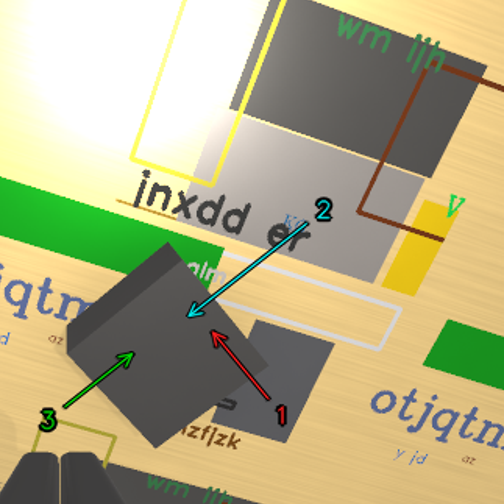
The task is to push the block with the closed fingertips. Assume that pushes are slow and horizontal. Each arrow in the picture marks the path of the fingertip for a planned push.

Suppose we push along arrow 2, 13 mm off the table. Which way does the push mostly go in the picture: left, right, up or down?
left

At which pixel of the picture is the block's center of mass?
(161, 344)

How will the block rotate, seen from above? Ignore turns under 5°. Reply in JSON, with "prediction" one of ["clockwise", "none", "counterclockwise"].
{"prediction": "none"}
